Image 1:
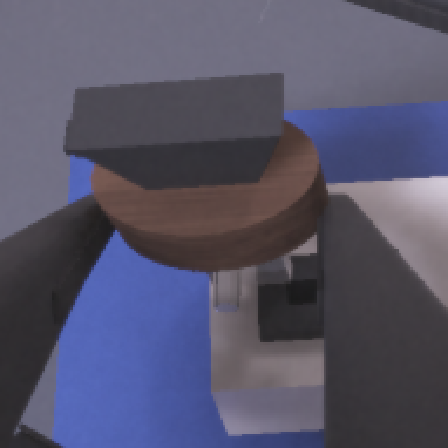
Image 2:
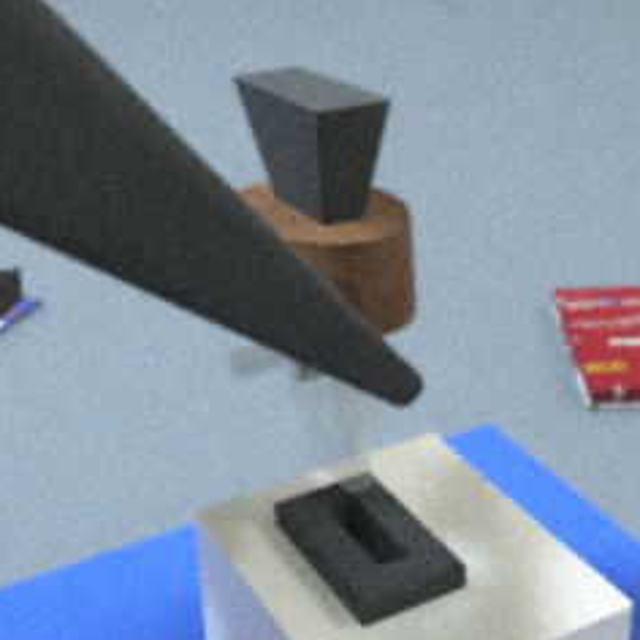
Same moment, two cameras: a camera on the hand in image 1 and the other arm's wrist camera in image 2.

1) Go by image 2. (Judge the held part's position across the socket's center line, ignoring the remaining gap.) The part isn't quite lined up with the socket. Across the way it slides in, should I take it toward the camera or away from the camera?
toward
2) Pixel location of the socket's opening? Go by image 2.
(366, 530)
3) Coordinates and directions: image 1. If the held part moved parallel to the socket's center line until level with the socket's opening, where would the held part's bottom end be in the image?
(253, 278)
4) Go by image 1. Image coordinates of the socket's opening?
(329, 290)
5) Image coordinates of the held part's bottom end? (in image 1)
(253, 276)
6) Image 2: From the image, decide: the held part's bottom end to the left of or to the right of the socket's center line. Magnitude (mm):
3.0 mm left
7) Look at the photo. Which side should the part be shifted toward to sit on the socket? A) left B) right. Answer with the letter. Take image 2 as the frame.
B
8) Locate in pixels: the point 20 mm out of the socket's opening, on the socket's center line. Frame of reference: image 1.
(325, 237)
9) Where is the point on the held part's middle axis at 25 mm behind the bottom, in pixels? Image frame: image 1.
(221, 208)
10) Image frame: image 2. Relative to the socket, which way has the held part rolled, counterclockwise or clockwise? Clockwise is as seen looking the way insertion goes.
clockwise
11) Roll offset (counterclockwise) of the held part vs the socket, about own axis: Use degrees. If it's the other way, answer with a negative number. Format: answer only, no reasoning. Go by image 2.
-3
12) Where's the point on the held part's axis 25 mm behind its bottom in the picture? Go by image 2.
(325, 296)
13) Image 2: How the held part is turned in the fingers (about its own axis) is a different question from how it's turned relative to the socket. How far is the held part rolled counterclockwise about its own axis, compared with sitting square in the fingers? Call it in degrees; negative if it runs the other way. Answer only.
0
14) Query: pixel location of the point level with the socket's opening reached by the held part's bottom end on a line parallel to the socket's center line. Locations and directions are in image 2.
(340, 475)
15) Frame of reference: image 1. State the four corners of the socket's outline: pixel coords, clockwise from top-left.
(286, 280), (371, 275), (373, 299), (287, 305)
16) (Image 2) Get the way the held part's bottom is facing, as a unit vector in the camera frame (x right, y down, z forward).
[0.05, 0.94, 0.34]
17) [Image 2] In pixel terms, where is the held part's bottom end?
(340, 470)
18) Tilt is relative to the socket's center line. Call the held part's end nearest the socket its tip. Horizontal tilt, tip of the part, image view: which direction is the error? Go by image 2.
Right
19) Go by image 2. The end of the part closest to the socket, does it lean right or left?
It leans right.
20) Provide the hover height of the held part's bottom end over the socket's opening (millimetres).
0.8
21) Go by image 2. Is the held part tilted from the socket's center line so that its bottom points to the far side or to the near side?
near side
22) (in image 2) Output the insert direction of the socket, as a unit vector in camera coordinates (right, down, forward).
[0.00, 0.91, 0.42]
